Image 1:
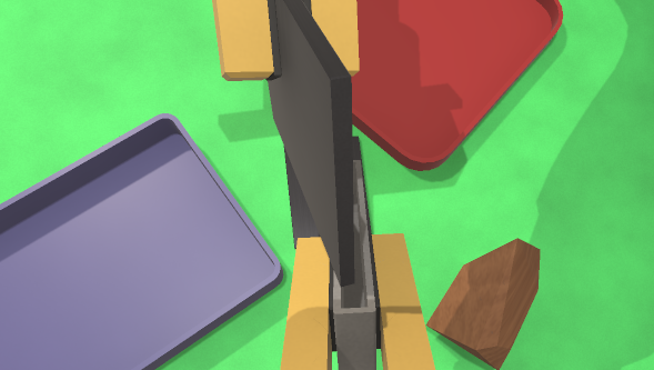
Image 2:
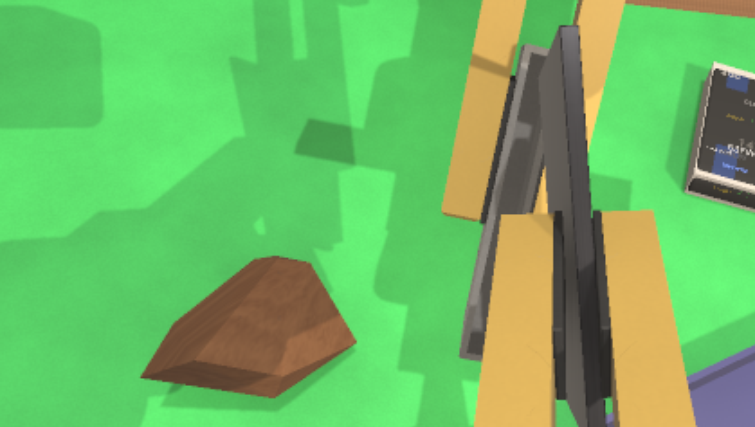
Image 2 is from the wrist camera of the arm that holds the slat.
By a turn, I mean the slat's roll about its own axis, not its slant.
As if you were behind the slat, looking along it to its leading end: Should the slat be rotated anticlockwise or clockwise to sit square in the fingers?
Clockwise

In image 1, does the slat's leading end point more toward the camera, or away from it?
Away

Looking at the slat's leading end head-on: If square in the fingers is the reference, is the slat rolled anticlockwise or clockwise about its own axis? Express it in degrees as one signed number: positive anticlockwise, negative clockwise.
-2.0
